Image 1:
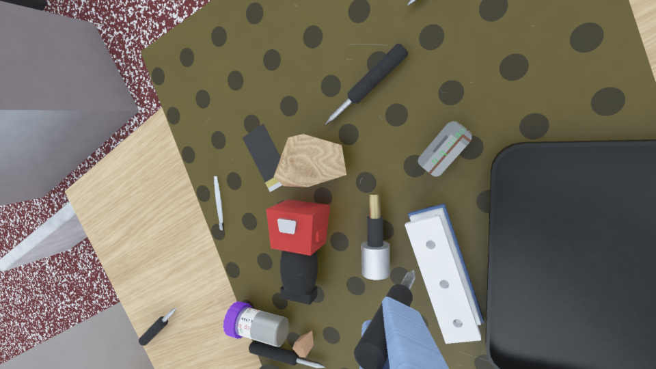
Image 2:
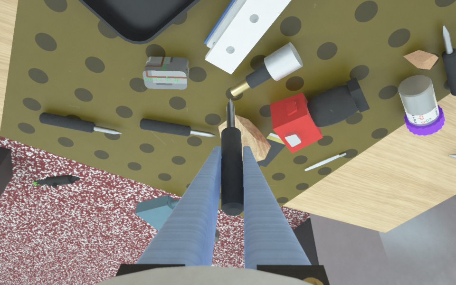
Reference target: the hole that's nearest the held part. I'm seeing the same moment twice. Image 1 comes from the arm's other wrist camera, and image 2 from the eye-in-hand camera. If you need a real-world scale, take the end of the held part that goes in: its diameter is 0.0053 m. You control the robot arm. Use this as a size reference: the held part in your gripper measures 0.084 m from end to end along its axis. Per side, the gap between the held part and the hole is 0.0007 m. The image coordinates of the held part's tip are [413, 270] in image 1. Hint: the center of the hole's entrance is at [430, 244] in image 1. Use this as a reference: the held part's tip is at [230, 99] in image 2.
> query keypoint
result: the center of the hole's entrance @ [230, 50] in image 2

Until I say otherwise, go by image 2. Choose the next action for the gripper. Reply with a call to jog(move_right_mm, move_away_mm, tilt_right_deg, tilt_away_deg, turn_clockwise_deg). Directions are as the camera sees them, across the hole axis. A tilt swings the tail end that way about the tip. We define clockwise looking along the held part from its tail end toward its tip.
jog(-0.1, -4.4, -1, -2, 0)
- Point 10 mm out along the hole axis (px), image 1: [428, 249]
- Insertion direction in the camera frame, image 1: [0.38, -0.18, 0.91]
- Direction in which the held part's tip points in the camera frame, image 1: [0.42, -0.18, 0.89]
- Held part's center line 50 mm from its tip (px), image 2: [231, 158]
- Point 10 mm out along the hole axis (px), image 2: [230, 57]
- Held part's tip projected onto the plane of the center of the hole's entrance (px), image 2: [230, 55]
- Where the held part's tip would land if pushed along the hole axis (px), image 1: [425, 240]

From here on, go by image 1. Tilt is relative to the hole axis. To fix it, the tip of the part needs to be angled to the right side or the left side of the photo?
It needs to be angled to the left side.

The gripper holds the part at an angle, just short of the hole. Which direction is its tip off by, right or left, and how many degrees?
Right, 2 degrees
